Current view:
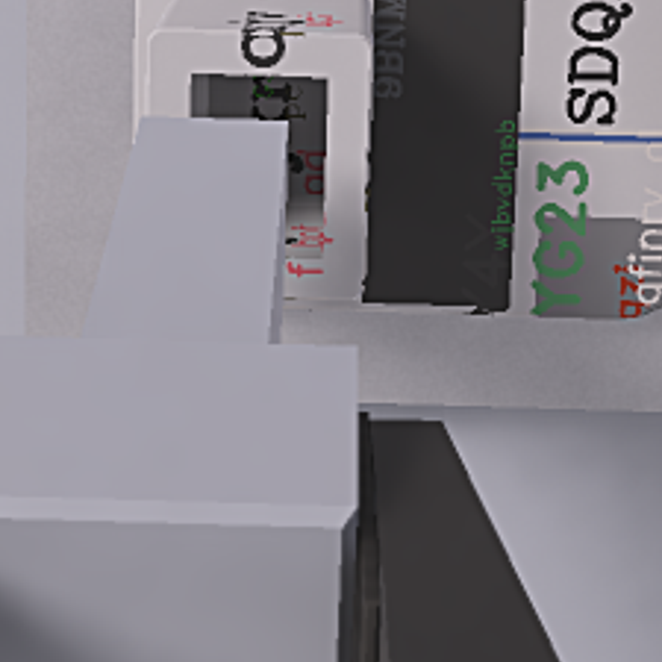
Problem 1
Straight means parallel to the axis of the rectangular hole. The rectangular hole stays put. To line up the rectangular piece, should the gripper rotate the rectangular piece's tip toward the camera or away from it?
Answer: Rotate the tip 12° away from the camera.
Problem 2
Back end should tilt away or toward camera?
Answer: toward
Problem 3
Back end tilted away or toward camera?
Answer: away
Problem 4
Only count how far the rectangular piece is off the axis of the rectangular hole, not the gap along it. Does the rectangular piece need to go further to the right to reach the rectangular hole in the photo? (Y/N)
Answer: Y
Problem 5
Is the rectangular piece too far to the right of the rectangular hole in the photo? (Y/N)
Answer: N
